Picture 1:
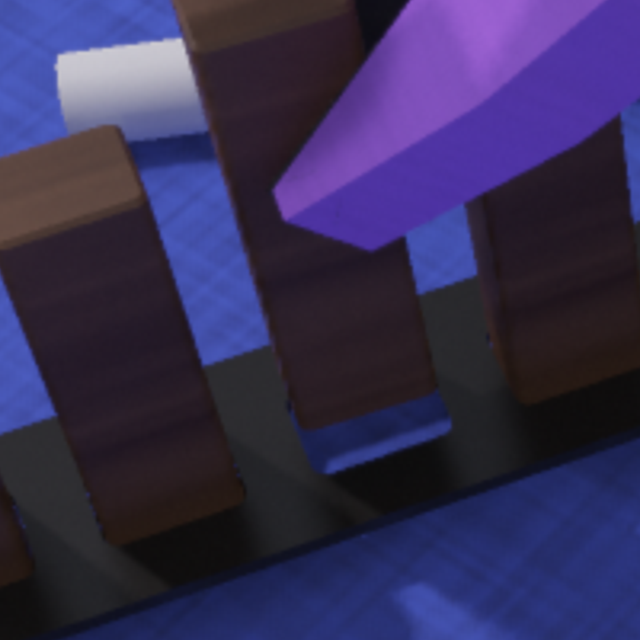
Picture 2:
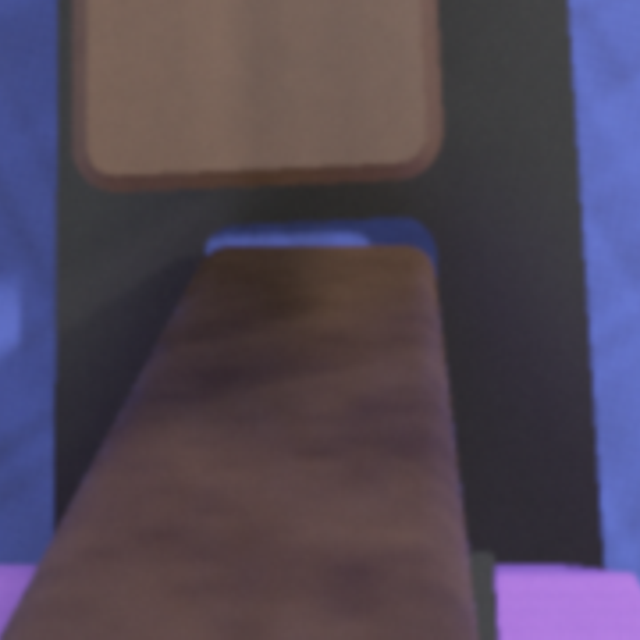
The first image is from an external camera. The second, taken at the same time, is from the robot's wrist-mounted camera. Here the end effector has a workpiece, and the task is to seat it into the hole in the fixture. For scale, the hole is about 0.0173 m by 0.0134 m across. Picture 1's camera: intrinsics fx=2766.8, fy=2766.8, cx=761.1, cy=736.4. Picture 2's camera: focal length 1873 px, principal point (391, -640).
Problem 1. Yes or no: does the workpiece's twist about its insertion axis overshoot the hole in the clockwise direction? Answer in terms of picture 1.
Yes
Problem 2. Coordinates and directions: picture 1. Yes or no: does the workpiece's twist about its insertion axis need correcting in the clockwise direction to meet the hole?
No
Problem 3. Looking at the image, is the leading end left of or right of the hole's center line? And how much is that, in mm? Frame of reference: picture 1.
0 mm
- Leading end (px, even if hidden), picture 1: (357, 376)
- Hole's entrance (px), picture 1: (368, 413)
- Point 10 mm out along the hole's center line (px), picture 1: (354, 357)
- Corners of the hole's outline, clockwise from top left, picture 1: (282, 397), (419, 350), (456, 430), (316, 478)
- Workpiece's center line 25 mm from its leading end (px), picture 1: (319, 226)
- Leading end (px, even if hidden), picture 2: (315, 415)
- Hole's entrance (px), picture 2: (322, 388)
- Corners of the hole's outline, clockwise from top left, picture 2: (202, 226), (434, 216), (448, 556), (206, 567)
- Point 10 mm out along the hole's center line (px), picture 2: (316, 435)
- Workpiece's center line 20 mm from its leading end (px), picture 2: (296, 535)
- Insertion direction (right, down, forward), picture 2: [0.00, 0.28, 0.96]
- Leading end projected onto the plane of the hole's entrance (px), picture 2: (319, 383)
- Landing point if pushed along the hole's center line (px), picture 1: (367, 415)
